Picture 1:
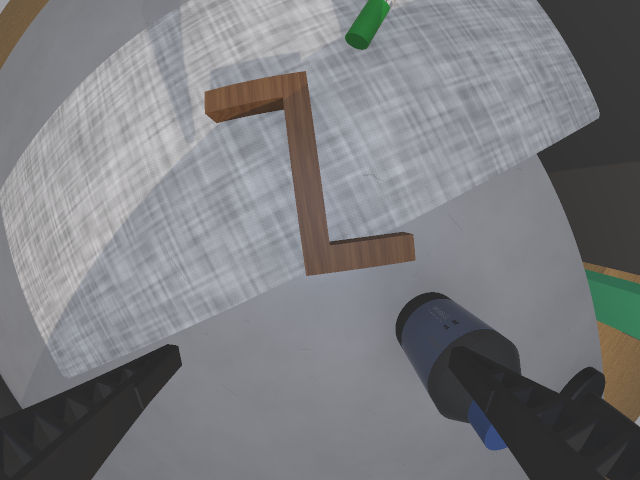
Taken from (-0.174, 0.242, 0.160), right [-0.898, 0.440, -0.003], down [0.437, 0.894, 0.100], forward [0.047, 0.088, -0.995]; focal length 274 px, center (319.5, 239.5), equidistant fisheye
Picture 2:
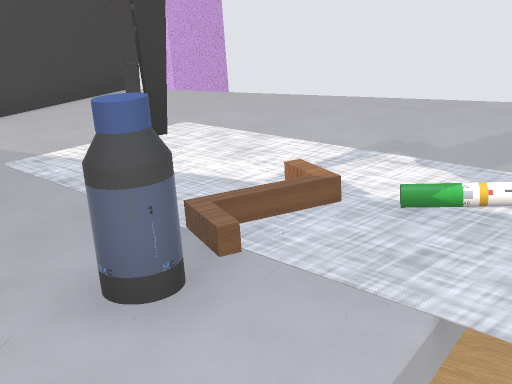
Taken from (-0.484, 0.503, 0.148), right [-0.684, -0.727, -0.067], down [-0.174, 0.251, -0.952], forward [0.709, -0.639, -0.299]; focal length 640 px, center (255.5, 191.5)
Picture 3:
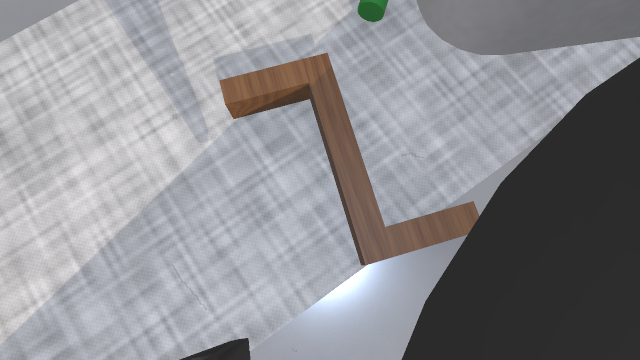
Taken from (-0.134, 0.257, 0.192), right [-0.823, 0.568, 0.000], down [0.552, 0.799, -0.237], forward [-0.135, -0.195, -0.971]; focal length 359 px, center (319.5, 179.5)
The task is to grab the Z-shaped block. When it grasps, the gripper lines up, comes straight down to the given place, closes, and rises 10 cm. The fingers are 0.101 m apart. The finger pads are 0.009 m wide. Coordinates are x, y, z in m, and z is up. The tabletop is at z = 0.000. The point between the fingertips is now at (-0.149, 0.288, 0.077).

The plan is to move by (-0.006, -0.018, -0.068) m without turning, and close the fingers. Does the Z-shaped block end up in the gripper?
No.

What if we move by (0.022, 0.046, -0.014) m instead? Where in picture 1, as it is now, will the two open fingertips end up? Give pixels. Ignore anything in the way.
(215, 428) and (418, 429)

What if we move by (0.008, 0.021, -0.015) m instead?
(208, 383) and (431, 383)

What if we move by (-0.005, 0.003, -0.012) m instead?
(206, 344) and (450, 343)

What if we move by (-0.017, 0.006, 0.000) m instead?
(222, 355) and (489, 346)

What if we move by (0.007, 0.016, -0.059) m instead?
(231, 333) and (404, 334)

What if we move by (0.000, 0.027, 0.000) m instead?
(218, 408) and (463, 401)

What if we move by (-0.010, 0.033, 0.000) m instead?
(246, 414) and (485, 398)
